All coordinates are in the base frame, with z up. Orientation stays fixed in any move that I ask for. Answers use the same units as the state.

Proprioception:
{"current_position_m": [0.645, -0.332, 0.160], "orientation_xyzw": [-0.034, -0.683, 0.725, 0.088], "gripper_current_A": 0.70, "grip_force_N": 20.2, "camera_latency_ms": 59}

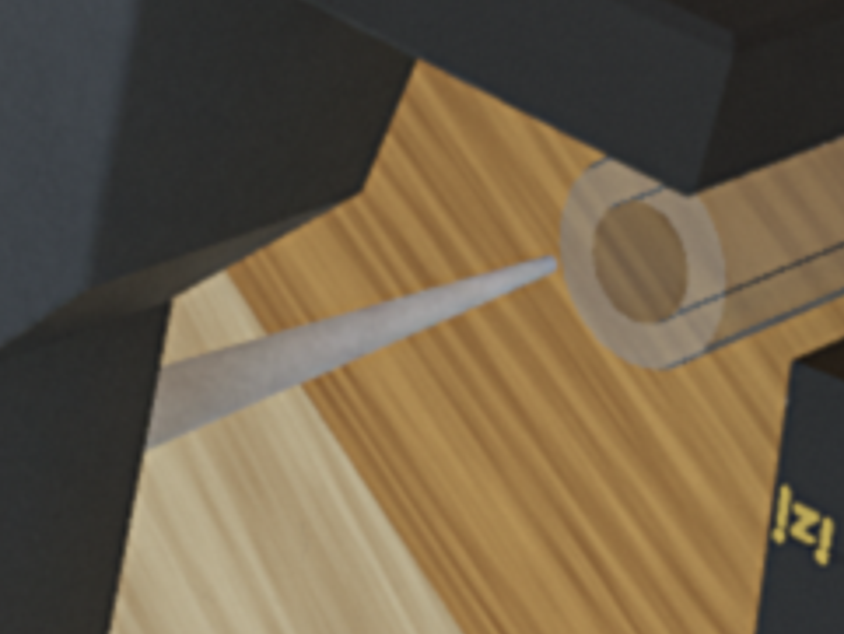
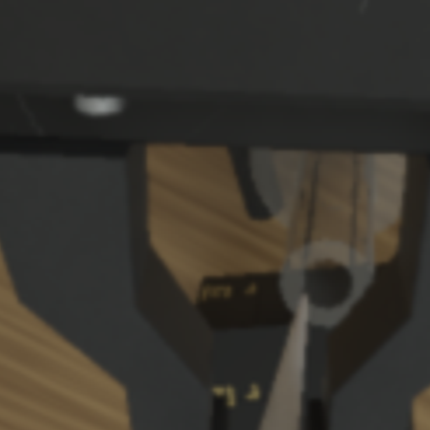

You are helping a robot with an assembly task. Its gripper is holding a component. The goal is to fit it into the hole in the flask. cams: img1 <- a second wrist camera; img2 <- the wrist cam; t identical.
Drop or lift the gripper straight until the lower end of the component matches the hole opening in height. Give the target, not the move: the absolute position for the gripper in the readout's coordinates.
[0.645, -0.332, 0.155]
